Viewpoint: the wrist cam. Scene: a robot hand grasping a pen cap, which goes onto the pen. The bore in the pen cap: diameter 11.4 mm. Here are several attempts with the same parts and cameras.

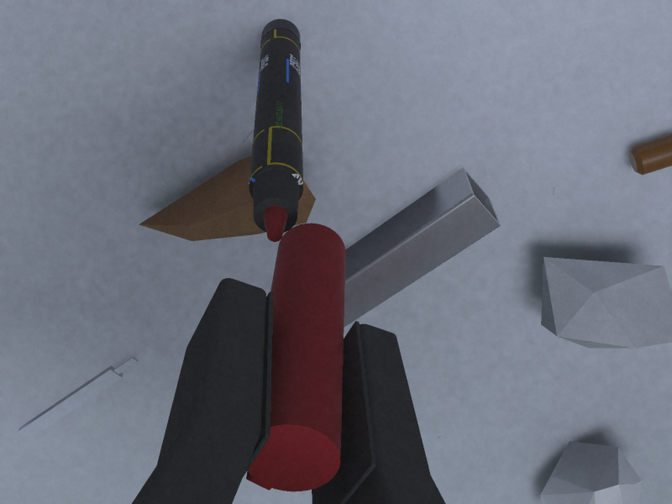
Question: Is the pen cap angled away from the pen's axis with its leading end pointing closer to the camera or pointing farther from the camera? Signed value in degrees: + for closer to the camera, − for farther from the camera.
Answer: -4.5

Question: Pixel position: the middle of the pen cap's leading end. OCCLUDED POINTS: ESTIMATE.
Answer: [311, 251]

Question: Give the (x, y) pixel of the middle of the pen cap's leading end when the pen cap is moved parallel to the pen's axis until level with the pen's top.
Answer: [311, 249]

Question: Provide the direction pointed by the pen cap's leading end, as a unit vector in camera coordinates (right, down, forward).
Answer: [0.03, -0.54, 0.84]

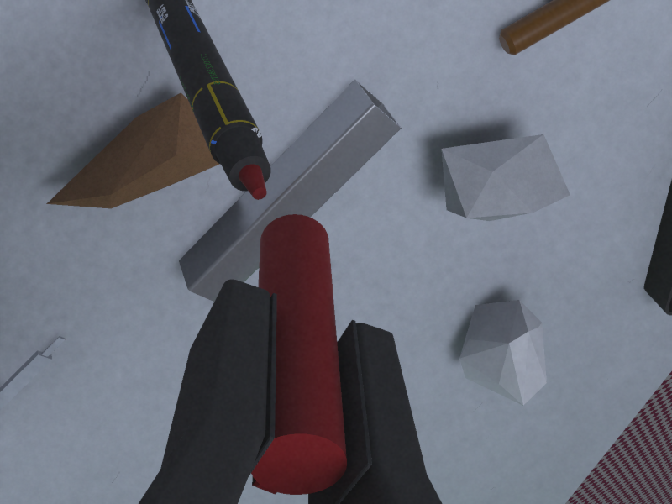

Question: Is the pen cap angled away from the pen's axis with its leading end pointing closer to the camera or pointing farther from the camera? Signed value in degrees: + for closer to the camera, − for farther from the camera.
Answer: -12.9

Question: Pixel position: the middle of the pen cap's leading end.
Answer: [294, 242]

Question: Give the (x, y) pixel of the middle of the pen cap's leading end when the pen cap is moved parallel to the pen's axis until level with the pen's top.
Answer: [277, 206]

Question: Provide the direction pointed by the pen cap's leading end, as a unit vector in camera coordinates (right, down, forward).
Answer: [-0.06, -0.60, 0.80]

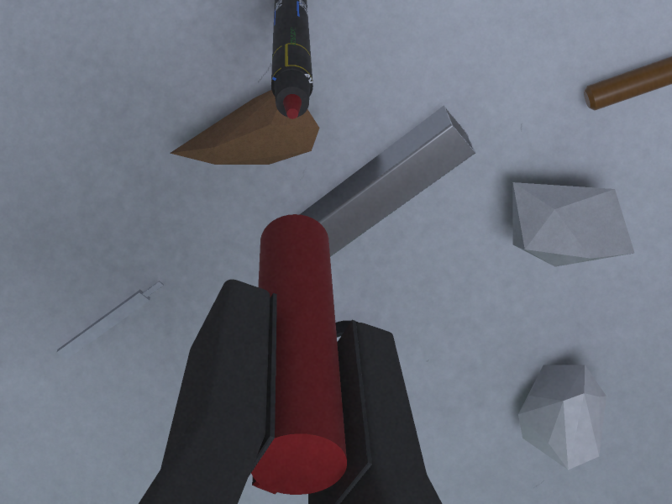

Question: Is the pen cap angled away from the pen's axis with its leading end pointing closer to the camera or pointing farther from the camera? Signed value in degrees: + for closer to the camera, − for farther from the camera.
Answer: 0.0

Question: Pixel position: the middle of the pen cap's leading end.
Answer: [294, 242]

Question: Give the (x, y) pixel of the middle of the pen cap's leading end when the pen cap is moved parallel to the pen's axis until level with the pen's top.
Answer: [292, 113]

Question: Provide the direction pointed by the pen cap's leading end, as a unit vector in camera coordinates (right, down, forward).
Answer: [-0.06, -0.60, 0.80]
